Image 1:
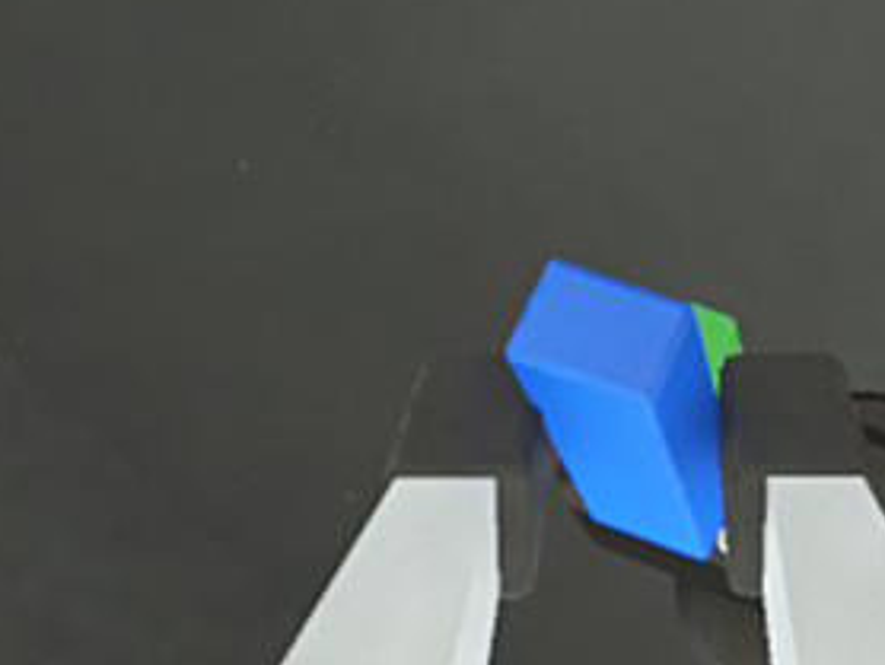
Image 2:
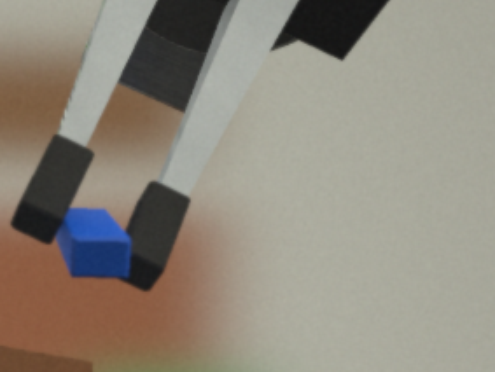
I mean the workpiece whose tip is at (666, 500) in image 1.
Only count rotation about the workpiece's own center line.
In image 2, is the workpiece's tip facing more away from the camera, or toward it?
toward
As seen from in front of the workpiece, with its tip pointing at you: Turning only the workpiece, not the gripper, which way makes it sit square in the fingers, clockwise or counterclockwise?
clockwise
